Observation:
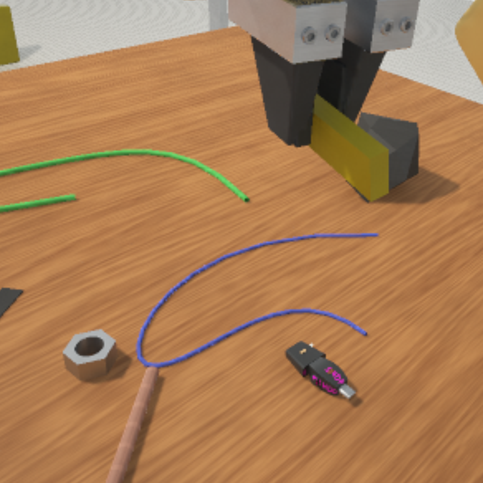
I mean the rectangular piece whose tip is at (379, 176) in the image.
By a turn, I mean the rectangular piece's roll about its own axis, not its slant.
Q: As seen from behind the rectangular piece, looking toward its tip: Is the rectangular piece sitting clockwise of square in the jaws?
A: Yes
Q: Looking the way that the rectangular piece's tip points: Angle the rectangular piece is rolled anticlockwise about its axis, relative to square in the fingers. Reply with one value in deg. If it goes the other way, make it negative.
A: -12
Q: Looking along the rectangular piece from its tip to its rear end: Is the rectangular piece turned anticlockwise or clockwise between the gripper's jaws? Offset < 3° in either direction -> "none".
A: Anticlockwise
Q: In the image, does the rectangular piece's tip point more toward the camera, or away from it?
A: Toward
